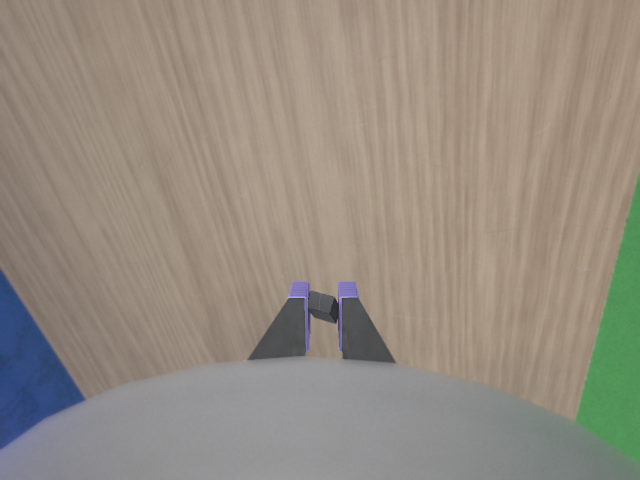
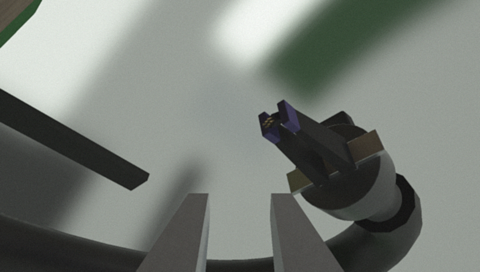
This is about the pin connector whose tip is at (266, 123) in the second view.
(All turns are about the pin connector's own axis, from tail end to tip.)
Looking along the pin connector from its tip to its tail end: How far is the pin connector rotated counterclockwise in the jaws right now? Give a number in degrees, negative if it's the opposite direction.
18
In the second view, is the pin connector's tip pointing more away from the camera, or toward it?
Toward
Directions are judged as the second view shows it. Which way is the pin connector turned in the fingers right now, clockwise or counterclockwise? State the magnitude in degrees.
18° counterclockwise
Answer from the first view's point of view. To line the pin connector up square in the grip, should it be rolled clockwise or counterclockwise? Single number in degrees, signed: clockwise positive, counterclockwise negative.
-18
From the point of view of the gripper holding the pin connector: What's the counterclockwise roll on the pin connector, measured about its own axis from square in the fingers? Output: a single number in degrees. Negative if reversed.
-18
